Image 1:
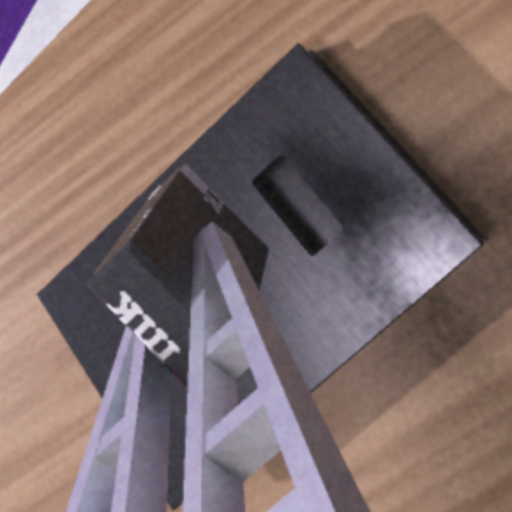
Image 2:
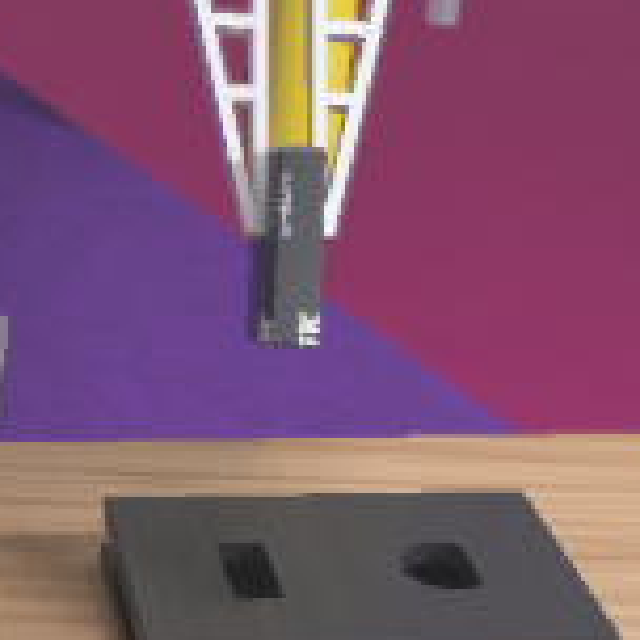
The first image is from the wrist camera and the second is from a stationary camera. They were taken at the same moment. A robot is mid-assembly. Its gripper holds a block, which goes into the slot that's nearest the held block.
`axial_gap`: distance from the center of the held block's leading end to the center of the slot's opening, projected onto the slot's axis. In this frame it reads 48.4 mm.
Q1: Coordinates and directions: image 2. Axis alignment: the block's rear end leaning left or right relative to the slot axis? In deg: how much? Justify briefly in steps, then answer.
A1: Leading end at [280, 345]
30 mm back along its center line: [289, 181]
If it were straight, that would be at [297, 190]
The difference has a component of 9.1 px left
At about 5.57 px/mm, that's 9.1 / 5.57 = 1.6 mm
Its rear end leans asin(1.6 / 30) = 3° that way, so its leading end points right
Answer: left, 3°

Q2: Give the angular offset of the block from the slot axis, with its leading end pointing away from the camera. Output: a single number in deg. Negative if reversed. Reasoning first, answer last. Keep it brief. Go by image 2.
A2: If it were straight, the block would be seen about 66° from end-on
It's seen about 87° from end-on
Its rear end leans 87 - 66 = 21° farther from the camera, so its leading end points closer to the camera
Answer: -21

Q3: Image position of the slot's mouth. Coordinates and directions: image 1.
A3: [296, 204]

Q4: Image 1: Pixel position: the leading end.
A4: [210, 221]

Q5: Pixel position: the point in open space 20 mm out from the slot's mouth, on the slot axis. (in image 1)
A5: [268, 208]

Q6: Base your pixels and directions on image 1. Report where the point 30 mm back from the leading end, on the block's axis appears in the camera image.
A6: [172, 301]

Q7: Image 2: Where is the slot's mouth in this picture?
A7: [249, 570]

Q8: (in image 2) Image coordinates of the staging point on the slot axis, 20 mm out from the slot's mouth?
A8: [258, 480]

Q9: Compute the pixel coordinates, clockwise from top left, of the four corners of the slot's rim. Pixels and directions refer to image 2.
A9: [214, 543], [262, 542], [285, 598], [235, 599]

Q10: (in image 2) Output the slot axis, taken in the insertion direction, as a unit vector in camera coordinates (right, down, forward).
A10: [-0.04, 0.87, 0.49]

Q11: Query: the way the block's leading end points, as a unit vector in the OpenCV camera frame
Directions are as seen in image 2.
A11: [-0.04, 0.99, 0.14]

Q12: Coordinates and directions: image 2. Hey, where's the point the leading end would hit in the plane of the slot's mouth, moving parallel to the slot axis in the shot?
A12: [256, 569]

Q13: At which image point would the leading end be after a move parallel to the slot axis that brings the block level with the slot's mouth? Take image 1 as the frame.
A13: [292, 209]

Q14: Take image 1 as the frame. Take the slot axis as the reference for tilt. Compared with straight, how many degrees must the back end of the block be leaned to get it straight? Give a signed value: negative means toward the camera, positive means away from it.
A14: +10°

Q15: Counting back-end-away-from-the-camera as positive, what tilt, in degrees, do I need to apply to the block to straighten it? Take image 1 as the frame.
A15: 10 degrees
